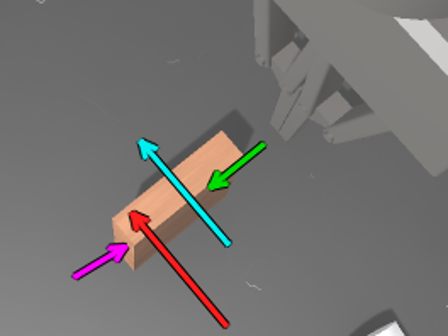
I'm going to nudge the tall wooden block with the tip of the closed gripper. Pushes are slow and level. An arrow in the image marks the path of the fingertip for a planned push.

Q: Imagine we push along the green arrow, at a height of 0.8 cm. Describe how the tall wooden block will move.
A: It slides along with almost no turn.
